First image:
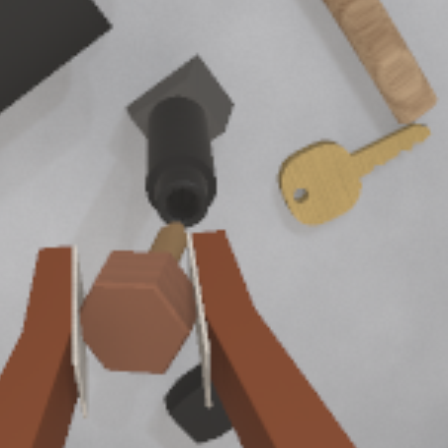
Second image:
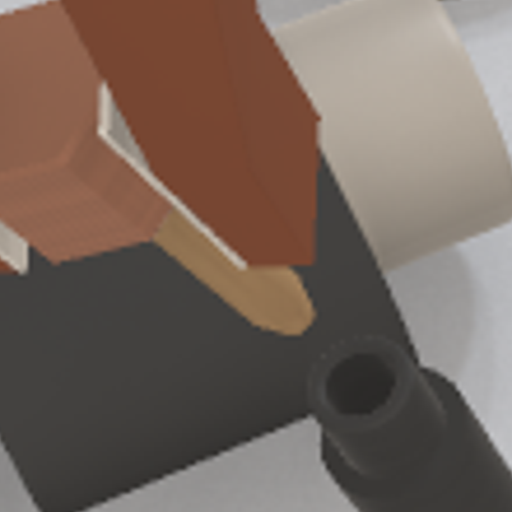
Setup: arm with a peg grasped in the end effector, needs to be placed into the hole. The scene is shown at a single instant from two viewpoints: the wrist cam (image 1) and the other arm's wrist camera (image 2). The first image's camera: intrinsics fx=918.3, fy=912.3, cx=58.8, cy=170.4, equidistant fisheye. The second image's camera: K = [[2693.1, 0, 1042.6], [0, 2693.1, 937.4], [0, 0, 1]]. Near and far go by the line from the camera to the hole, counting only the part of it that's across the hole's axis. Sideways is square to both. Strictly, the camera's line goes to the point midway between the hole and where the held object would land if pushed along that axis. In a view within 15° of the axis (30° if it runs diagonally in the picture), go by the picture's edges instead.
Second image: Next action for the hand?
Swing the peg's tail end 10.6 degrees right and 7.9 degrees to the near side, pivoting on its tip. Move the peg 1.0 mm right and 0.8 mm to the near side. Then push it straight in.
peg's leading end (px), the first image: [176, 230]
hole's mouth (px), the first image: [182, 205]
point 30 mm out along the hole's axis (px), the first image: [186, 287]
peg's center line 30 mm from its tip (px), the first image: [133, 322]
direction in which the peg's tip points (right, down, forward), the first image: [0.32, -0.40, 0.86]
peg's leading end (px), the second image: [297, 318]
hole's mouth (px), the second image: [358, 382]
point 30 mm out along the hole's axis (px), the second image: [206, 171]
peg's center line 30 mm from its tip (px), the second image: [48, 104]
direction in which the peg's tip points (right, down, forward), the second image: [0.37, 0.33, 0.87]
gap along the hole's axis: 9.9 mm
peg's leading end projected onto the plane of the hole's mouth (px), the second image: [344, 382]
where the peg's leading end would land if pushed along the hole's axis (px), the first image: [175, 206]
